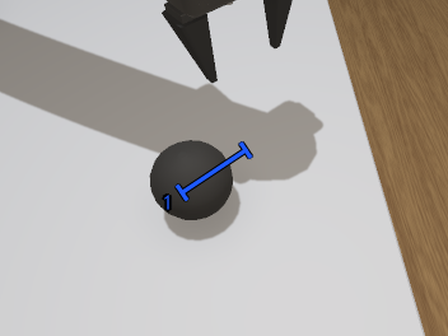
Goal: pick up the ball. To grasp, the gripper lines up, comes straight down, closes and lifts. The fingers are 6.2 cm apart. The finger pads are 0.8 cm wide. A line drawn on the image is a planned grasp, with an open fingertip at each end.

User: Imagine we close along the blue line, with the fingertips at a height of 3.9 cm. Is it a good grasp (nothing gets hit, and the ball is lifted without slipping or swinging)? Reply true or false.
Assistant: false
